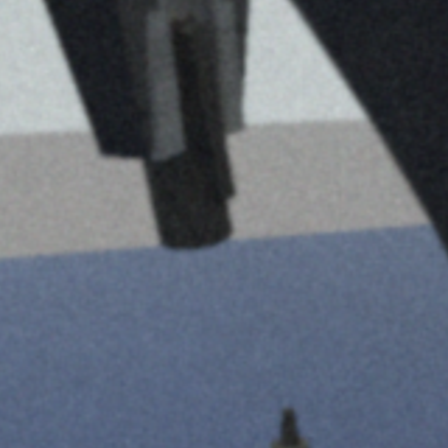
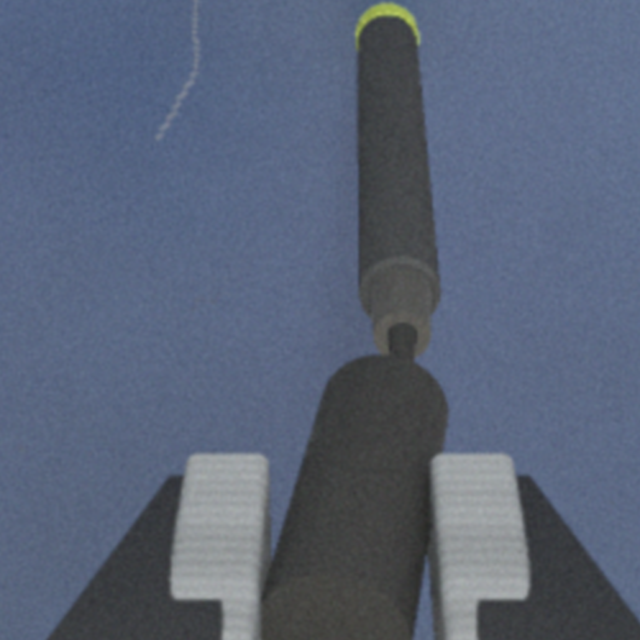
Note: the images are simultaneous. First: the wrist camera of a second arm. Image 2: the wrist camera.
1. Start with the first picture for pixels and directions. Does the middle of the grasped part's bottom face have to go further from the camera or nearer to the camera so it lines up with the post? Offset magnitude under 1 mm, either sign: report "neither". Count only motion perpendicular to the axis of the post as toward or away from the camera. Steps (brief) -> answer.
The first picture: leading end at (196, 237), post at (288, 409)
The second picture: leading end at (384, 409), post at (403, 365)
Let g be the gap along the axis, d the offset away from the first picture's camera, and s the offset to the right in the first picture
s ≈ -12.6 mm
In the first picture it looks 27.5 mm out along the axis: 0.92 g + 0.39 d + 0.01 s = 27.5
In the second picture it looks -1.9 mm across the axis (right is positive): 0.92 d + 0.4 s = -1.9
Solving: g = 28.6 mm, d = 3.4 mm
So: Nearer
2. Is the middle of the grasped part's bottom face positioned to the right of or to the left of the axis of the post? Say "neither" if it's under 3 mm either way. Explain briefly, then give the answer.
Leading end at (196, 237), post at (288, 409)
Gap along the axis ≈ 28.5 mm
Pushed straight on, it lands at (209, 406)
Its miss has a component of 78.6 px to the left
Scale that way ≈ 6.26 px/mm
Offset = 78.6 / 6.26 = 12.6 mm
So: Left
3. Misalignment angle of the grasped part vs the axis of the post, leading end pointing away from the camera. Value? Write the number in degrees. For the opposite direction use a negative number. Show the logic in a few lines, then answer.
If it were straight, the grasped part would be seen about 75° from end-on
It's seen about 70° from end-on
Its back end leans 75 - 70 = 5° nearer to the camera, so its leading end points further from the camera
So: 5
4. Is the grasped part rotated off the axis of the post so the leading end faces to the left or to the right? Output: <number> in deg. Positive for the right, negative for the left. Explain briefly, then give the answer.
Leading end at (196, 237)
10 mm back along its center line: (184, 176)
If it were straight, that would be at (192, 174)
The difference has a component of 7.9 px to the left
At about 6.82 px/mm, that's 7.9 / 6.82 = 1.2 mm
Its back end leans asin(1.2 / 10) = 7° that way, so its leading end points to the right
So: 7
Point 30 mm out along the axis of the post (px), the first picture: (279, 232)
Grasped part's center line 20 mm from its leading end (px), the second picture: (356, 534)
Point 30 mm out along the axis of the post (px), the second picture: (412, 534)
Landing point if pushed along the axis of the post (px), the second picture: (380, 259)
